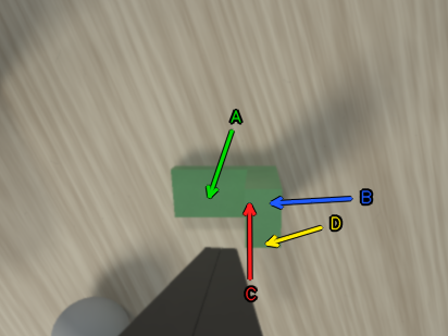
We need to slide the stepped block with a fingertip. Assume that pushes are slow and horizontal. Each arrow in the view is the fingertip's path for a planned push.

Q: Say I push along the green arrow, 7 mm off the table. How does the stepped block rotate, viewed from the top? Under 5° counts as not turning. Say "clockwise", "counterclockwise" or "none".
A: counterclockwise
